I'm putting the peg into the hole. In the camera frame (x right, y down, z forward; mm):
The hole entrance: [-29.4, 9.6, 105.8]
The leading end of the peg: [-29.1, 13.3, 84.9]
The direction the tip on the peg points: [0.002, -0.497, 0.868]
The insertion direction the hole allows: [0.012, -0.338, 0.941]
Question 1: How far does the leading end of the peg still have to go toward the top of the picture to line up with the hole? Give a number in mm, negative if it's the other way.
-3.5

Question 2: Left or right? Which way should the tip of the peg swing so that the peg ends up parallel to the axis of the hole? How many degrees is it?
Right, 1°

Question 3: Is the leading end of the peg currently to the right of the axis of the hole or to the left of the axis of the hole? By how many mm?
Right, 0.5 mm

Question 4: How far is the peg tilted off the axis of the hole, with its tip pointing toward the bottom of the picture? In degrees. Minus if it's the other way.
-10
